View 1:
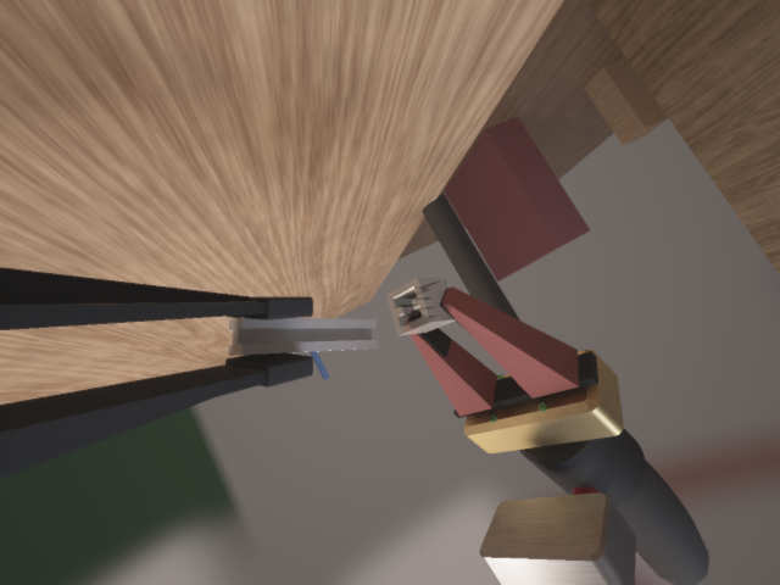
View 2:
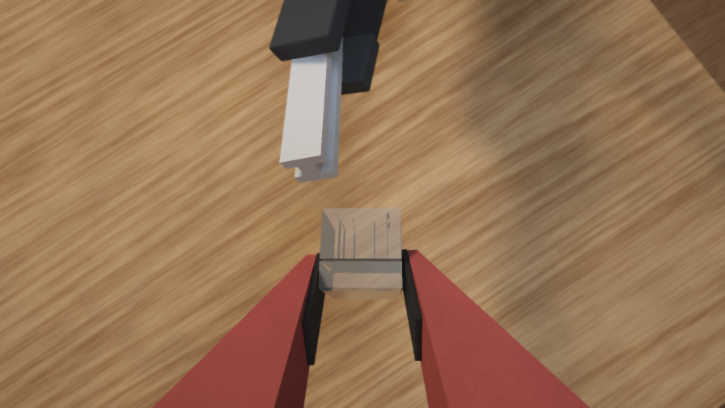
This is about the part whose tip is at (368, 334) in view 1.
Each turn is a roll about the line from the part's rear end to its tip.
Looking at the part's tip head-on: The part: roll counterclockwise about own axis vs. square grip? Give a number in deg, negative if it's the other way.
-8.7
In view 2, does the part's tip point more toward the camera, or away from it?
toward
